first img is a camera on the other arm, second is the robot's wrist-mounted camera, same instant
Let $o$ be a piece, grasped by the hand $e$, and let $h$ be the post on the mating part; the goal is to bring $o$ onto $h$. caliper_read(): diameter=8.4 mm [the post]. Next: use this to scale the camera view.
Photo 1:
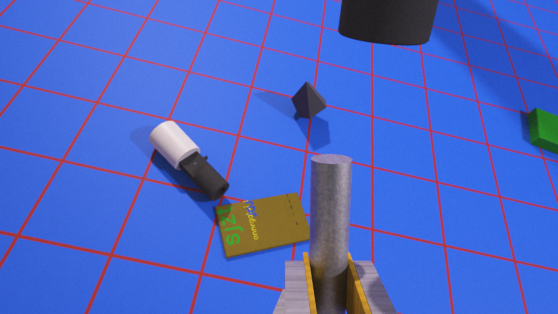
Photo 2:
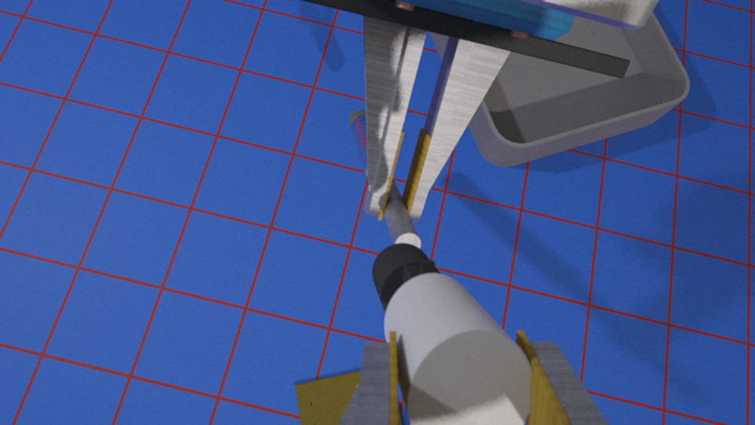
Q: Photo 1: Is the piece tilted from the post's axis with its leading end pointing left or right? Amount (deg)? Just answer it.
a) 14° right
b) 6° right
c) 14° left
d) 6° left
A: d
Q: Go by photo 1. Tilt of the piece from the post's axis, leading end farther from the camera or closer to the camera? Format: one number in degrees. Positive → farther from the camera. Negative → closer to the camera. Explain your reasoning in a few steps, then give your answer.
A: If it were straight, the piece would be seen about 94° from end-on
It's seen about 81° from end-on
Its rear end leans 94 - 81 = 13° closer to the camera, so its leading end points farther from the camera
Answer: +13
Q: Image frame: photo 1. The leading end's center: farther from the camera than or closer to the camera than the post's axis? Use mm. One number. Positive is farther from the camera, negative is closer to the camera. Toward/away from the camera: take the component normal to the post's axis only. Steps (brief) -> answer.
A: Photo 1: leading end at (382, 36), post at (331, 158)
Photo 2: leading end at (401, 271), post at (407, 245)
Let g be the gap along the axis, d the offset away from photo 1's camera, and s the offset to the right in photo 1
s ≈ 8.4 mm
In photo 1 it looks 22.0 mm out along the axis: 0.97 g + 0.24 d - 0.01 s = 22.0
In photo 2 it looks -4.1 mm across the axis (right is positive): -0.7 d - 0.71 s = -4.1
Solving: g = 23.4 mm, d = -2.7 mm
Answer: -2.7
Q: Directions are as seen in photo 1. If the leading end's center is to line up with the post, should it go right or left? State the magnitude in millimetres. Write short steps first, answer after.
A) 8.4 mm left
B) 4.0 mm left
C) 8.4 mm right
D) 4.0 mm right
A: Leading end at (382, 36), post at (331, 158)
Gap along the axis ≈ 23.4 mm
Pushed straight on, it lands at (374, 164)
Its miss has a component of 43.3 px right
Scale that way ≈ 5.15 px/mm
Offset = 43.3 / 5.15 = 8.4 mm
Answer: A
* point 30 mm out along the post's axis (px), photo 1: (336, 0)
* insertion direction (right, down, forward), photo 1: [0.00, 0.97, 0.23]
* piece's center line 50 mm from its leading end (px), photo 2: (452, 363)
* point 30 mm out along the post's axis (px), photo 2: (429, 302)
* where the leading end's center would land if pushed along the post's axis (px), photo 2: (387, 229)
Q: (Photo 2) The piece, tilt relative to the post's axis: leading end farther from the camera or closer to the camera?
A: farther
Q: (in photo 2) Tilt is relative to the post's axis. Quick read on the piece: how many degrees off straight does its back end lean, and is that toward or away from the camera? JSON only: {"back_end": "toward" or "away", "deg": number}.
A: {"back_end": "toward", "deg": 14}
